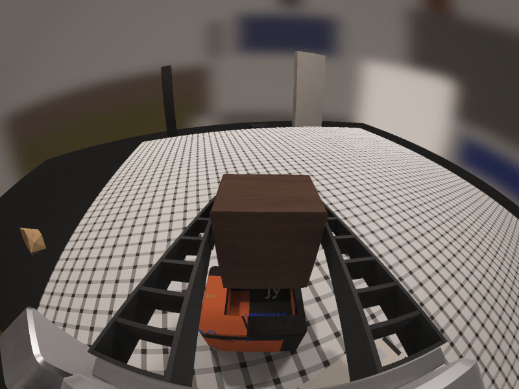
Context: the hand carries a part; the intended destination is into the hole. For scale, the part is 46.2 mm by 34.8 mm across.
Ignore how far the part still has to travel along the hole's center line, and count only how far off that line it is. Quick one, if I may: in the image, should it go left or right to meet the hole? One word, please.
left
